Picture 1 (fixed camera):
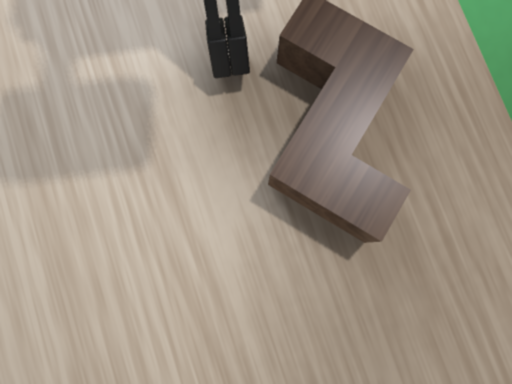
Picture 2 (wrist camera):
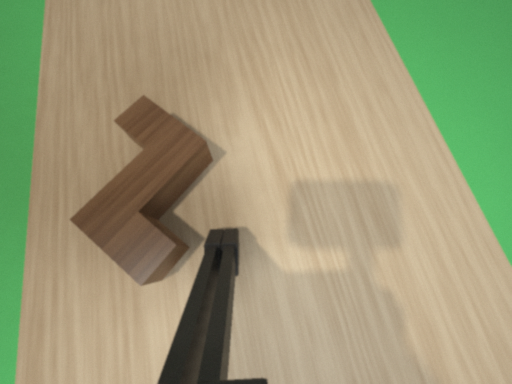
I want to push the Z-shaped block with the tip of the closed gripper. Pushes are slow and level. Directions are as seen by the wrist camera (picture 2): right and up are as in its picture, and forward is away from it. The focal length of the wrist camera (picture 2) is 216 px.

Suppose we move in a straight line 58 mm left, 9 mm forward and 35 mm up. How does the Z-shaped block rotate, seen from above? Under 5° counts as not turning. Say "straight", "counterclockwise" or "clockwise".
clockwise
